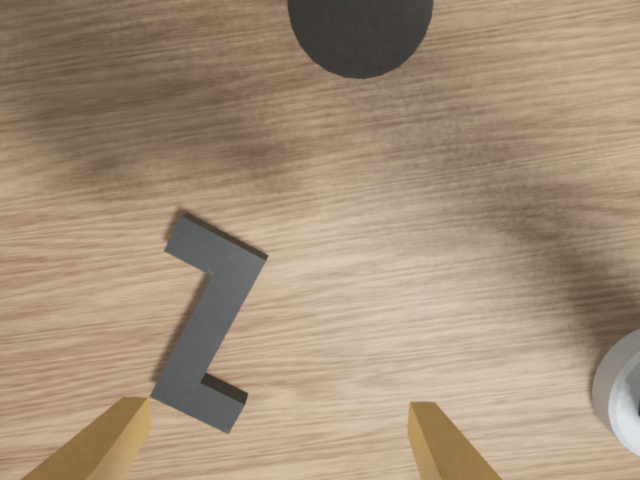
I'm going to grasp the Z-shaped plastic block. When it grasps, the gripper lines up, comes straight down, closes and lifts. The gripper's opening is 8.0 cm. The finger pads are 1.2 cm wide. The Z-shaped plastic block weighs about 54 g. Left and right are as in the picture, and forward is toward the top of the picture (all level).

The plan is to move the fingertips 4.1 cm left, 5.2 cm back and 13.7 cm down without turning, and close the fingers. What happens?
A finger hits the Z-shaped plastic block on the way in.

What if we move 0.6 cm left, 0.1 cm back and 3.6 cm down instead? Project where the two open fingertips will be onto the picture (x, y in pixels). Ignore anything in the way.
(168, 360) and (373, 364)

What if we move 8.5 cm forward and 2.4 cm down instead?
(156, 132) and (403, 137)
